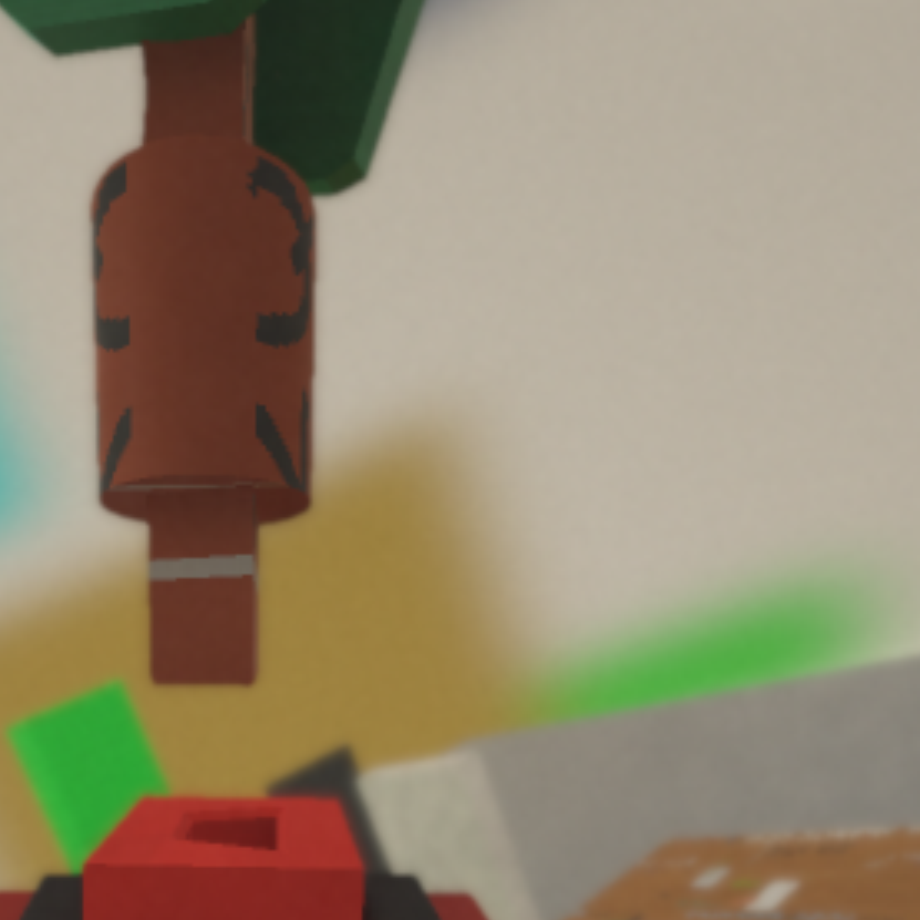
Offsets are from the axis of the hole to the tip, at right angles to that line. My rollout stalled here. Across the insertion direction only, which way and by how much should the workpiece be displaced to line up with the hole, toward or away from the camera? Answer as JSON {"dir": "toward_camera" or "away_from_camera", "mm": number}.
{"dir": "away_from_camera", "mm": 4.4}

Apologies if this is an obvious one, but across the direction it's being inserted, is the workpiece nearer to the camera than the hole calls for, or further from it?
nearer

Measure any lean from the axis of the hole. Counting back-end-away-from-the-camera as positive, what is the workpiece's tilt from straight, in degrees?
2 degrees

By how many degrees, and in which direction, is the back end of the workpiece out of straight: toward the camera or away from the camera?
2°, away from the camera

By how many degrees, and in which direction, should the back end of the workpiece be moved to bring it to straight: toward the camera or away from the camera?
2°, toward the camera

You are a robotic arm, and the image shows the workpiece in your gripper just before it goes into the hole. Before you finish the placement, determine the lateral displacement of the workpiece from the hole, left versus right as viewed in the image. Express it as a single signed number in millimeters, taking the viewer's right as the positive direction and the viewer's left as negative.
-2.1 mm
